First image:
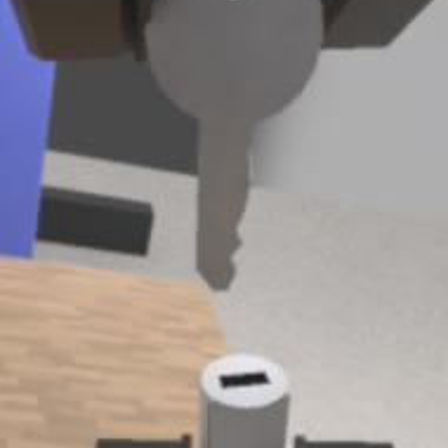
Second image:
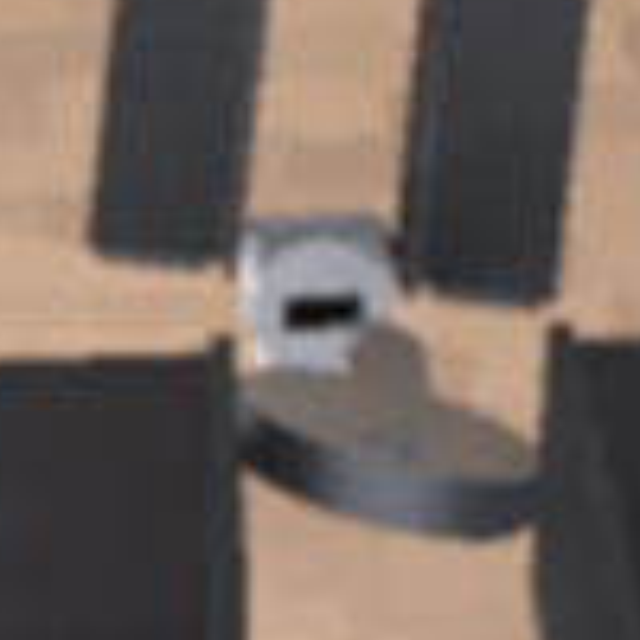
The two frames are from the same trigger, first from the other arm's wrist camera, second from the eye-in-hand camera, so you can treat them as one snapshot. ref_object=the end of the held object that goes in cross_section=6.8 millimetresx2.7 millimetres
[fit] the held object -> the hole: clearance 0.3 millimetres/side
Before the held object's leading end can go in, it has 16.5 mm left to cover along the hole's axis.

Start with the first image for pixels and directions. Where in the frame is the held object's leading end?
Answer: [221, 286]

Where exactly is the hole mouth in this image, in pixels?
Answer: [244, 380]

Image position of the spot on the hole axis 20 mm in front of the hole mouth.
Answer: [249, 258]

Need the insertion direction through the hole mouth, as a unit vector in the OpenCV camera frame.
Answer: [0.01, 0.86, 0.50]

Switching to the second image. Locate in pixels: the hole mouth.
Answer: [322, 312]

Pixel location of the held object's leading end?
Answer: [375, 336]

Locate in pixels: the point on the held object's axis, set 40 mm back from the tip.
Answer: [387, 492]

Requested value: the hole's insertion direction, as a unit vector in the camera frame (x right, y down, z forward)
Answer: [0.02, 0.01, 1.00]

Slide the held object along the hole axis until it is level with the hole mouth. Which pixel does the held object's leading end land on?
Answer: [366, 302]

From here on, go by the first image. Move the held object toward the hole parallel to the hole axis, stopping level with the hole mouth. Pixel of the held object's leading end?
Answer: [218, 385]

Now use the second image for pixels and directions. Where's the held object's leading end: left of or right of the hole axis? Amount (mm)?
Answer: right, 3.9 mm

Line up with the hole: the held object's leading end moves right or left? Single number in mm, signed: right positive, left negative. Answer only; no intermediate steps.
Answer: -3.9

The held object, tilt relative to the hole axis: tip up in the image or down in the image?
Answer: up

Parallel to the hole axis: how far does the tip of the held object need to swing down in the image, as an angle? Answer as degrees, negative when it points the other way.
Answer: 2

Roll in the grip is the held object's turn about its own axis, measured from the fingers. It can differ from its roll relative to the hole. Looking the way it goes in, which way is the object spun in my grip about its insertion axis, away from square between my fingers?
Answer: Clockwise

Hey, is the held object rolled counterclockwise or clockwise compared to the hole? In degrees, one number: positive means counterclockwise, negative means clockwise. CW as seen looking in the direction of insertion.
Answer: -17

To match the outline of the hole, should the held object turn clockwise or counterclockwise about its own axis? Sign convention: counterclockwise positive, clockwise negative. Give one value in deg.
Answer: 17

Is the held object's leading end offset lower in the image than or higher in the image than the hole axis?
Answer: higher

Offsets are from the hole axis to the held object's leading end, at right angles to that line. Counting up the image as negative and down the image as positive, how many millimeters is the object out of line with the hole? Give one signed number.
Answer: -0.9 mm

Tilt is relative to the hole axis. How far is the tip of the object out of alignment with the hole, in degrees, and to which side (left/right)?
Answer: 2 degrees, right
